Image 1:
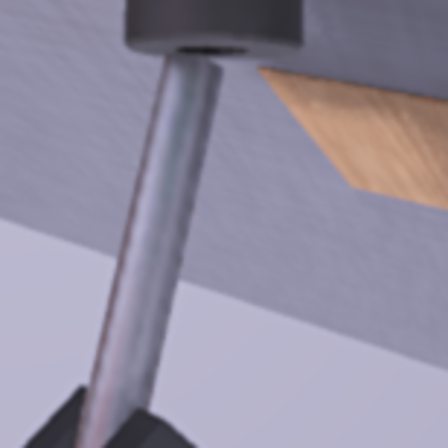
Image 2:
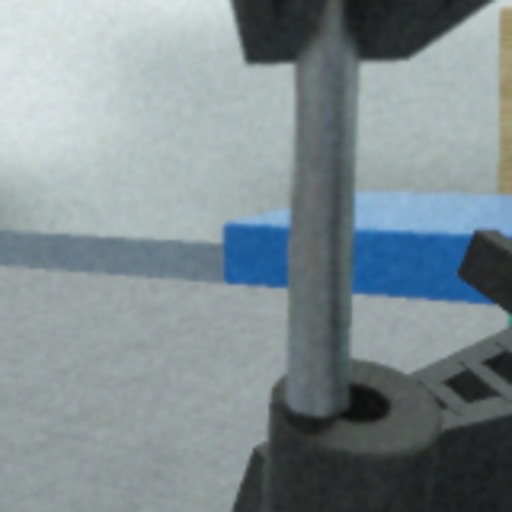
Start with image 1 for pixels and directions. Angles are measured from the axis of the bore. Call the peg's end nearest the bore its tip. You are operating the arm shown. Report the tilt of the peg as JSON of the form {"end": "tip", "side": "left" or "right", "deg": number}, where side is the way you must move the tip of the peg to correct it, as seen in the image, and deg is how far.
{"end": "tip", "side": "left", "deg": 11}

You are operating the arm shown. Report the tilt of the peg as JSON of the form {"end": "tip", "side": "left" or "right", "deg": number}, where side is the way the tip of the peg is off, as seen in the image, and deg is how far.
{"end": "tip", "side": "right", "deg": 11}

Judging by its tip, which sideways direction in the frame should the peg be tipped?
Left

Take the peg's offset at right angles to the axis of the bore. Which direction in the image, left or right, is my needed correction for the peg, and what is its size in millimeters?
Right, 1 mm

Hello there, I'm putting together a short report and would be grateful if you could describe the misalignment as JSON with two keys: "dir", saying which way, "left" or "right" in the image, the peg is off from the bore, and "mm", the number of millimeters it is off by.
{"dir": "left", "mm": 1}

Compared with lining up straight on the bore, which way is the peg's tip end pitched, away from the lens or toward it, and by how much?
Away from the lens, 7°

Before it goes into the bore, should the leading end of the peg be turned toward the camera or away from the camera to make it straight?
toward

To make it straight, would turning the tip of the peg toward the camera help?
Yes

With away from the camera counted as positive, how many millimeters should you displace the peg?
-3 mm
